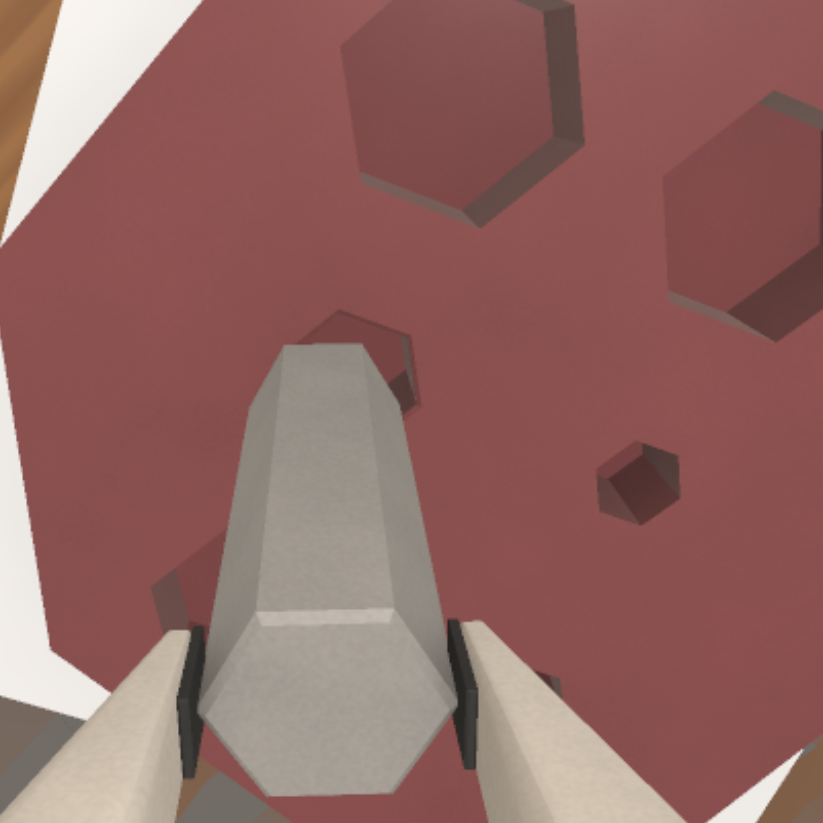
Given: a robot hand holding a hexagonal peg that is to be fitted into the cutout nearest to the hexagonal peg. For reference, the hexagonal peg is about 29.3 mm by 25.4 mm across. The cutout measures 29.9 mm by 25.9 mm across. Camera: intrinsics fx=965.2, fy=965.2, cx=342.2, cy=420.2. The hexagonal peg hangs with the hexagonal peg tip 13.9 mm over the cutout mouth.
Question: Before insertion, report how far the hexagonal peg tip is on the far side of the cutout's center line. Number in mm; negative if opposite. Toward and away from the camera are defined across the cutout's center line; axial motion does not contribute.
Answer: -1
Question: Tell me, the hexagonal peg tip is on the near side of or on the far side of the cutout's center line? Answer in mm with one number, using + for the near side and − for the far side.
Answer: +1
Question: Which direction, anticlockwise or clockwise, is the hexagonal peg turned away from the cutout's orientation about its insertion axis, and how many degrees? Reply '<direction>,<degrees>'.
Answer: anticlockwise,22
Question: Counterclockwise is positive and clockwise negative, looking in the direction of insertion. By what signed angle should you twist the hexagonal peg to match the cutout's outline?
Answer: -22°
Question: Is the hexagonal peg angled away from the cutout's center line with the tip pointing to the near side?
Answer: yes
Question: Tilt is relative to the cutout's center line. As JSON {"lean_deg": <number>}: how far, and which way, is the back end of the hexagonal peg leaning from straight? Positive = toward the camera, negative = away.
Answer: {"lean_deg": -3}
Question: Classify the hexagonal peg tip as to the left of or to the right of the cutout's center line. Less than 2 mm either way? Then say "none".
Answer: left
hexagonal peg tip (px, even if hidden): (324, 403)
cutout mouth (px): (351, 383)
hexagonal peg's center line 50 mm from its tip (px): (325, 529)
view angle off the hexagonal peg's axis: 22°
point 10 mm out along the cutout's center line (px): (352, 398)
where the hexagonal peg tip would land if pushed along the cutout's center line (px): (323, 382)
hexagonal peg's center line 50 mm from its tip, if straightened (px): (327, 515)
